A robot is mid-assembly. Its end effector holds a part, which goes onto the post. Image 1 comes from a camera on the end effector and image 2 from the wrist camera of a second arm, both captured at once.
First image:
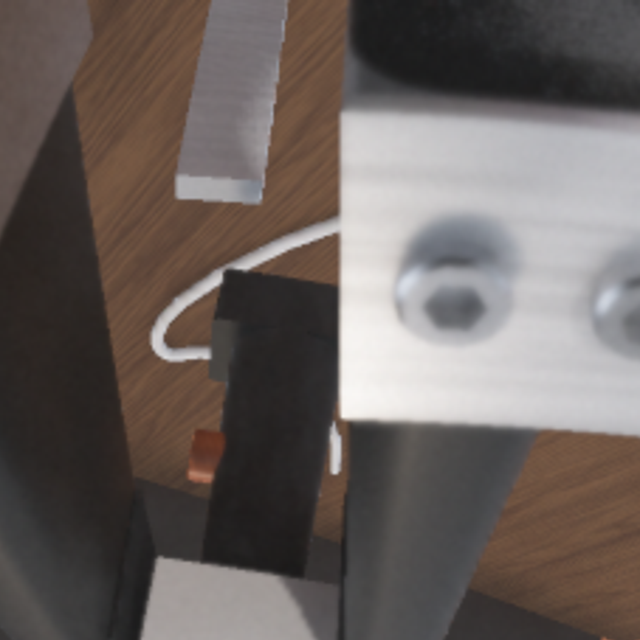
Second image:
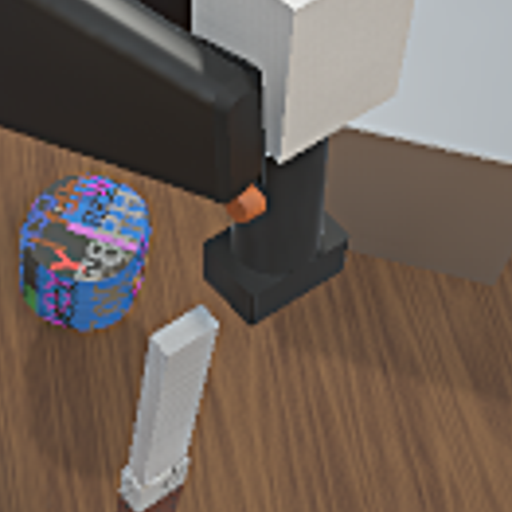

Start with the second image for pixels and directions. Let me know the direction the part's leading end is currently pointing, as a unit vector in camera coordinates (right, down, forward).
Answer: [0.12, 0.59, 0.80]
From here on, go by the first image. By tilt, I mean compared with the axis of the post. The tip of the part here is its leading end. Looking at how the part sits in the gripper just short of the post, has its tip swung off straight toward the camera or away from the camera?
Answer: Its tip has swung 5° away from the camera.
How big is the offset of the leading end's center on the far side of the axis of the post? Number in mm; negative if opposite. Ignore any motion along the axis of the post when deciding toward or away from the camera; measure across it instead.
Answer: 5
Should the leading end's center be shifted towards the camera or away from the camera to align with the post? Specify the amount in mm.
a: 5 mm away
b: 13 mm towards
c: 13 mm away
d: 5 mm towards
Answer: d
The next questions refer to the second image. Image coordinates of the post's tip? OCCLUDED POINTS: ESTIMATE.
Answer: [184, 330]
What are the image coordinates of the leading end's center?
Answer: [272, 272]
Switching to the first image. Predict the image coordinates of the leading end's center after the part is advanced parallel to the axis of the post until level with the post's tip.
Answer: [303, 223]
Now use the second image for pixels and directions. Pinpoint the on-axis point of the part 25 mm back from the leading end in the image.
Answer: [283, 163]
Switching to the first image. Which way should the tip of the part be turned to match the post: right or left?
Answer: Left
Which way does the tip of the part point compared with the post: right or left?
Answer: Right
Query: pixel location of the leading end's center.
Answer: [295, 309]
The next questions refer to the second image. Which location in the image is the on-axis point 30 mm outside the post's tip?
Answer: [208, 219]
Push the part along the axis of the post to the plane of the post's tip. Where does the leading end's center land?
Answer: [258, 320]
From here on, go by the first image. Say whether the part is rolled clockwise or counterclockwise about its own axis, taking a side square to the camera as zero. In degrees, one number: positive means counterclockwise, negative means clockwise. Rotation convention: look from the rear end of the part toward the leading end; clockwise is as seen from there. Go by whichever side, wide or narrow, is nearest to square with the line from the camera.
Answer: 0
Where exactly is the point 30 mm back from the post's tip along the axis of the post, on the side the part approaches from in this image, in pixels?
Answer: [187, 396]
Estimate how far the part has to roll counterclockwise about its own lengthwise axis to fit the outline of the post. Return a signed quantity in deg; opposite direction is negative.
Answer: 3
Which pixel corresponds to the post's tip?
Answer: [218, 189]
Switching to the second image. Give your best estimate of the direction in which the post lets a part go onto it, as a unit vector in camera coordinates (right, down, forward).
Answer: [0.03, 0.55, 0.83]
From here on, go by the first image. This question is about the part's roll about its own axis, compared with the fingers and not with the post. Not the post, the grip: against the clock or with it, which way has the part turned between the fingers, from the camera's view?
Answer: with
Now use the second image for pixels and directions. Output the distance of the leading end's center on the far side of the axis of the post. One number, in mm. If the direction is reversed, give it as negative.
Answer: 5
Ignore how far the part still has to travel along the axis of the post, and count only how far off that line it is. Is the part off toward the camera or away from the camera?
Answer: away from the camera
